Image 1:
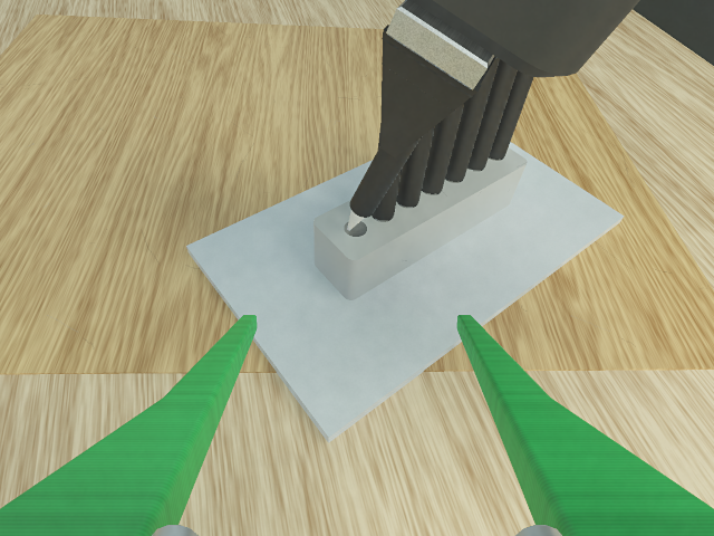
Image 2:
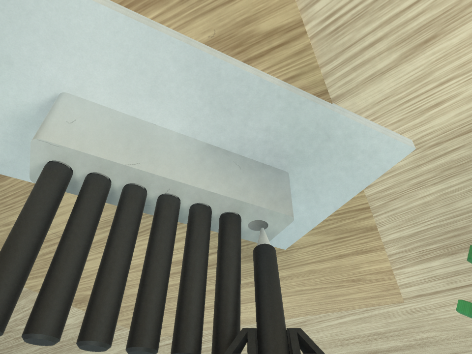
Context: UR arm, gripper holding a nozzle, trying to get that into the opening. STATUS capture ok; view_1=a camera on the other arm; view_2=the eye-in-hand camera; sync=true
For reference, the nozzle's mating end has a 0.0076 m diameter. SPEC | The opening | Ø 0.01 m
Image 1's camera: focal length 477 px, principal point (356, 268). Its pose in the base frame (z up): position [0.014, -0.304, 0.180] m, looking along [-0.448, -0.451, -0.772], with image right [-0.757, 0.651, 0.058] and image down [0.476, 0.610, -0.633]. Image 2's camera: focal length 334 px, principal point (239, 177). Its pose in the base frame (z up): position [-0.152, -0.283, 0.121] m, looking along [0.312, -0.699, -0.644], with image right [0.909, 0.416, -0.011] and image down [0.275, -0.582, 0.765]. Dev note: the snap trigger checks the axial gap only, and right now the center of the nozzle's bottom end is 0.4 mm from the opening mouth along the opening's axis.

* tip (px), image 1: (348, 229)
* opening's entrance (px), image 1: (355, 228)
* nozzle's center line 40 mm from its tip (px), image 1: (384, 168)
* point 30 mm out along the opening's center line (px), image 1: (360, 173)
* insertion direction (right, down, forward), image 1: [-0.06, 0.63, 0.77]
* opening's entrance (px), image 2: (258, 225)
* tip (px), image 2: (262, 228)
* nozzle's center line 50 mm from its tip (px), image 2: (270, 317)
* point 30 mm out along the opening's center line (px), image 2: (259, 284)
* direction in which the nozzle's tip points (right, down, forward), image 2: [0.00, -0.52, 0.85]
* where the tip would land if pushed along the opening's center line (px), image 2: (262, 228)
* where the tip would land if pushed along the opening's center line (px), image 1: (348, 229)
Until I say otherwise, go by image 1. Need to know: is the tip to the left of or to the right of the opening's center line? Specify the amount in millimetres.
left, 2.9 mm
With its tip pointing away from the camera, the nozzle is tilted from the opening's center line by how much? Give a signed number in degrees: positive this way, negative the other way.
8
